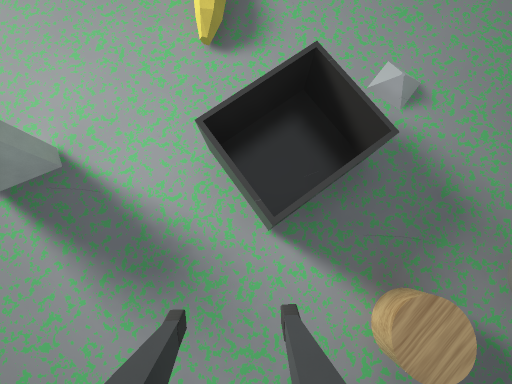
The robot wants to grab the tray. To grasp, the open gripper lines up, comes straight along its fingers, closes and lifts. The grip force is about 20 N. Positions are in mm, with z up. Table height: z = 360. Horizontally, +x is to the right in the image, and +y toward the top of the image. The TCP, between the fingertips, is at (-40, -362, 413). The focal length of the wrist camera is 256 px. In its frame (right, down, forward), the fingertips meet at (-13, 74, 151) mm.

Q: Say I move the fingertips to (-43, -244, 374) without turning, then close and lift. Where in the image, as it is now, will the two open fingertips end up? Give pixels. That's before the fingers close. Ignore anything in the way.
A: (202, 153) and (269, 150)

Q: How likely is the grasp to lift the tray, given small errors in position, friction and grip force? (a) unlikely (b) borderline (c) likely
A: c

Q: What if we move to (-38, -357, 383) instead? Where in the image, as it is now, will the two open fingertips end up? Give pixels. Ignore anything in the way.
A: (201, 299) and (279, 295)
